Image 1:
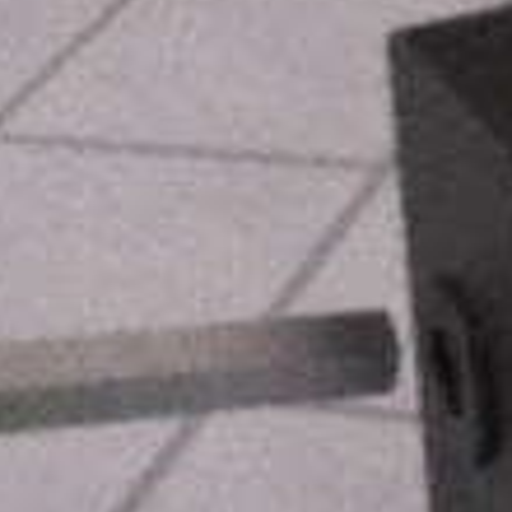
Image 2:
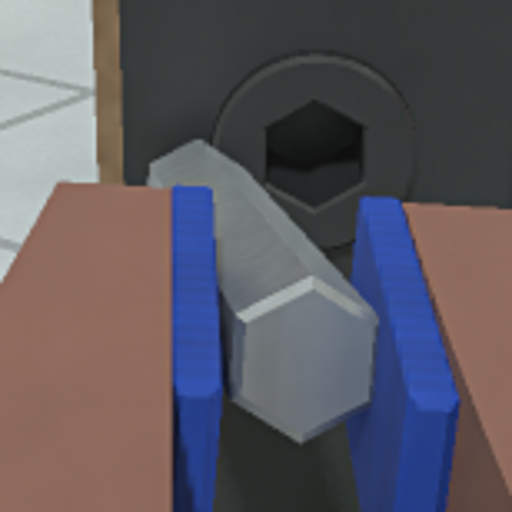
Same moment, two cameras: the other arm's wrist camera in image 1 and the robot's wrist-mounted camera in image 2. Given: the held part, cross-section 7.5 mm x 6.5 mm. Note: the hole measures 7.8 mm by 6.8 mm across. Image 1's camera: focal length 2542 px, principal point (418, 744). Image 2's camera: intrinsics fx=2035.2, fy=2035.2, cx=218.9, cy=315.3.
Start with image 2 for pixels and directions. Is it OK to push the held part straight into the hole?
Not yet. Swing the held part's back end 6 degrees left and 11 degrees to the far side, pivoting on its leading end. Twist it 5 degrees counterclockwise, as seen from its back end. Move the held part 0.86 cm right and 0.09 cm to the near side. Then slide it straight in.
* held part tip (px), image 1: (385, 350)
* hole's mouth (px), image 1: (445, 374)
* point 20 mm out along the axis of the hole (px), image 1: (185, 438)
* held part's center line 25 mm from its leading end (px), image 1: (72, 381)
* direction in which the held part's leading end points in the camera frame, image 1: [0.91, -0.15, 0.40]
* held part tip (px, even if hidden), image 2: (194, 192)
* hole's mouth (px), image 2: (315, 157)
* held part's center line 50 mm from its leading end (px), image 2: (295, 344)
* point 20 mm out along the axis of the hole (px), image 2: (335, 261)
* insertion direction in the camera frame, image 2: [-0.02, -0.39, 0.92]
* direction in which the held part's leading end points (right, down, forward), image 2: [-0.10, -0.20, 0.98]
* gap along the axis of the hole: 0.20 cm
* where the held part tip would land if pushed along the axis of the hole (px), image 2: (194, 182)
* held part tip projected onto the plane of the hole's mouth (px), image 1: (409, 344)
